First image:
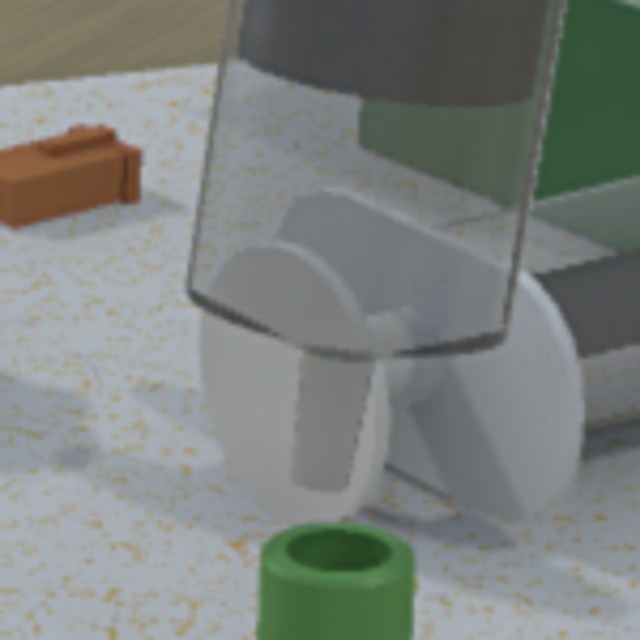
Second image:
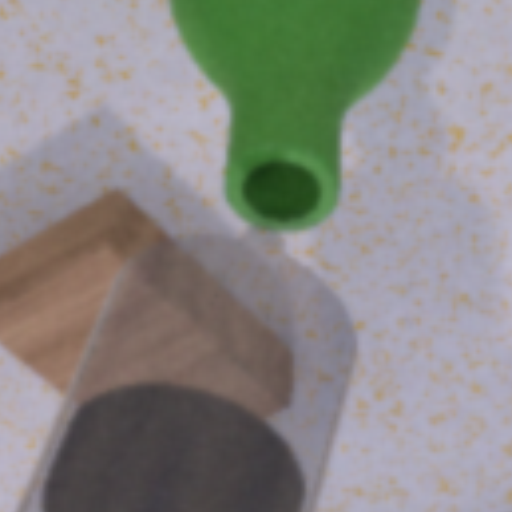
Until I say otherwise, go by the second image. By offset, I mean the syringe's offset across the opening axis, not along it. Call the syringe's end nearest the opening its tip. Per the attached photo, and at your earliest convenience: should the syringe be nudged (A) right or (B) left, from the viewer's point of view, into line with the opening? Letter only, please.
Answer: A
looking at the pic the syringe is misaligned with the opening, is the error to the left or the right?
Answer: to the left
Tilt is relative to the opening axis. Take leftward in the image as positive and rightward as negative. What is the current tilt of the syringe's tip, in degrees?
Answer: -10°
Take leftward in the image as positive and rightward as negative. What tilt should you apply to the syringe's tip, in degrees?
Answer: 10°
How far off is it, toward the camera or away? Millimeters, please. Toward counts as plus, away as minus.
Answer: -3.0 mm
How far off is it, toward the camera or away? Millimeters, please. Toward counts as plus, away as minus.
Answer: -3.0 mm
